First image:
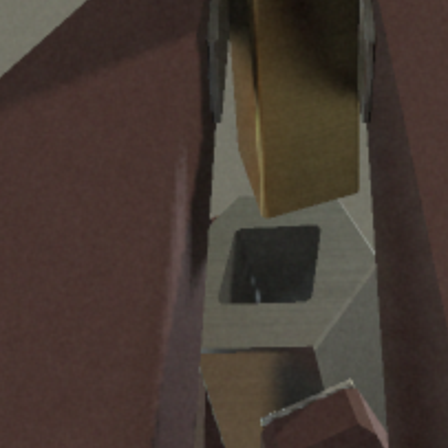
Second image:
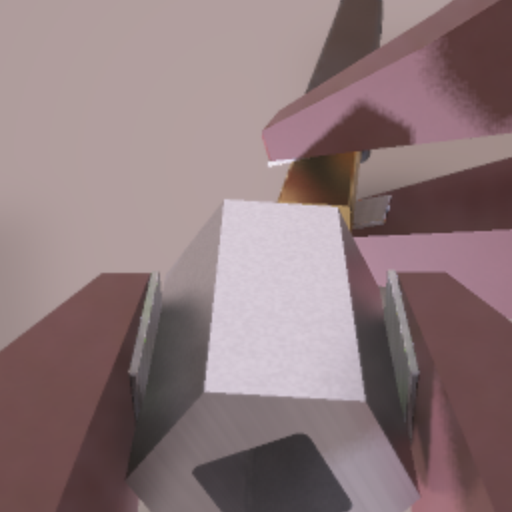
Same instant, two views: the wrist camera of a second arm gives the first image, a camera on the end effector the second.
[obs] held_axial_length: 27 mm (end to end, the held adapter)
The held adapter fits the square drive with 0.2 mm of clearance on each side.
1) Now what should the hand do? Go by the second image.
Swing the held adapter's rear end 10° left and 5° to the near side, pivoting on its leading end. Twist it 25° clockwise, as seen from its rear end. Shift the held adapter 3 mm right and 2 mm to the far side. Then guide it straight on.

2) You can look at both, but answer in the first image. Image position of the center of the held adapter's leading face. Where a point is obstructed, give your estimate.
(271, 263)

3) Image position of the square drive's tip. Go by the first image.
(296, 167)

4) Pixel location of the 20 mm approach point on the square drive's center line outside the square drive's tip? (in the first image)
(302, 307)

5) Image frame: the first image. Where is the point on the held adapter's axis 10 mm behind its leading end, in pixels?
(289, 333)

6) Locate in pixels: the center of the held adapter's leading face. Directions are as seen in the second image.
(273, 279)

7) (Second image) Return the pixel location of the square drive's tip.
(312, 237)

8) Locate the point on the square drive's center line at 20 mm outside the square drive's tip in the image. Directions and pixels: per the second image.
(292, 324)

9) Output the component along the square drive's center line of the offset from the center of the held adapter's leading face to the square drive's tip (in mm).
16 mm

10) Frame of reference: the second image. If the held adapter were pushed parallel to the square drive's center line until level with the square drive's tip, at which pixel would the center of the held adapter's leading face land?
(290, 218)

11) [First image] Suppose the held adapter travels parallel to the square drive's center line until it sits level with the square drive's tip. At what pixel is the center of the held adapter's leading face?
(264, 153)
